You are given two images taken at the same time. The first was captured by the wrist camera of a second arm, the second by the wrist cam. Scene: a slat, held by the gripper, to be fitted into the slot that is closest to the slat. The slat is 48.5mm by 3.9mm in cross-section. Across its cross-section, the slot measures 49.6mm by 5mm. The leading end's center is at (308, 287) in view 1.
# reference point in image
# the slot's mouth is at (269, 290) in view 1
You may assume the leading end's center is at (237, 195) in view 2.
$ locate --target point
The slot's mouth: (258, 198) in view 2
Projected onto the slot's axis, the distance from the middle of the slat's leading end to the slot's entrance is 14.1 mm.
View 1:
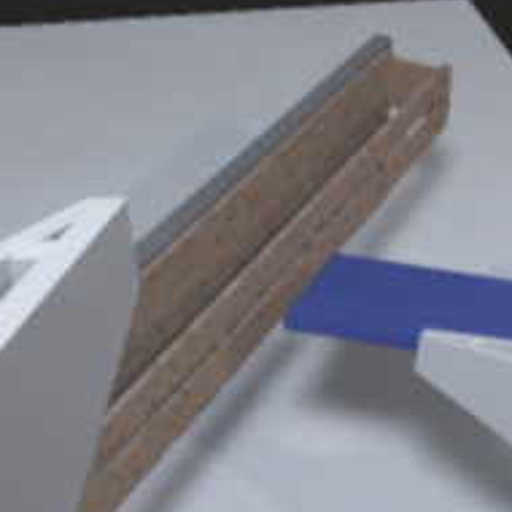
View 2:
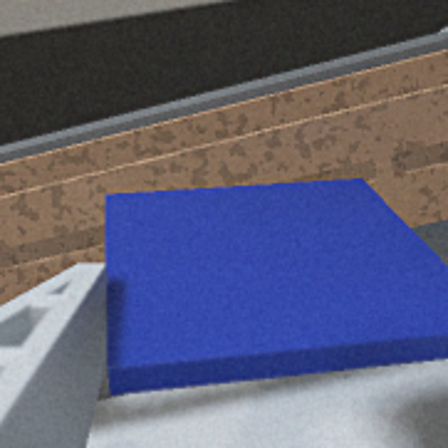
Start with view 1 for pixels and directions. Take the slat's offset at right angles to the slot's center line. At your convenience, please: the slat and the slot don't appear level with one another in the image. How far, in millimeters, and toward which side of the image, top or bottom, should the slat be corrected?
Toward the bottom, 4.0 mm
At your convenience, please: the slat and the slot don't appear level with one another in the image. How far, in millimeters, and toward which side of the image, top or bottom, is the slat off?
Toward the top, 4.0 mm
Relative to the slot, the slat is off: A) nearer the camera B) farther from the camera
A
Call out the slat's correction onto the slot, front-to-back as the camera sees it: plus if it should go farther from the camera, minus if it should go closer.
+6.4 mm
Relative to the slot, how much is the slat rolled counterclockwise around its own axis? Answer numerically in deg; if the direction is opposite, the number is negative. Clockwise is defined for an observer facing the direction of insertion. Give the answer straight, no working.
-14.8
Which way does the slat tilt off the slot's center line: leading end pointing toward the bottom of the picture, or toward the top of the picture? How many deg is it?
down, 8.3 degrees
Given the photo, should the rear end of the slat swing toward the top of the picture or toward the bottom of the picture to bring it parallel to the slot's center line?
down
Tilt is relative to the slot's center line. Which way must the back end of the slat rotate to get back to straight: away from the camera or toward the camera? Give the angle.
Toward the camera, 8.1°
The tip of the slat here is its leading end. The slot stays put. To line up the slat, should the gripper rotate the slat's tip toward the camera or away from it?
Rotate the tip 8.1° away from the camera.
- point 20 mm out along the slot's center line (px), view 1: (330, 309)
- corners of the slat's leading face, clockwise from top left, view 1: (331, 251), (331, 264), (282, 329), (282, 315)
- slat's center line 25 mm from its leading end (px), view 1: (395, 301)
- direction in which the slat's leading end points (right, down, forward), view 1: [-0.98, -0.15, 0.14]
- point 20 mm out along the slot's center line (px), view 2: (257, 241)
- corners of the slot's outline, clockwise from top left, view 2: (141, 215), (373, 159), (378, 181), (149, 236)
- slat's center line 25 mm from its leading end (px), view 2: (261, 246)
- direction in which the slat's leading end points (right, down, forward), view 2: [-0.20, -0.43, 0.88]
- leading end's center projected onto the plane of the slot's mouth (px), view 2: (239, 168)
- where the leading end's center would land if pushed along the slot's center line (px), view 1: (265, 274)
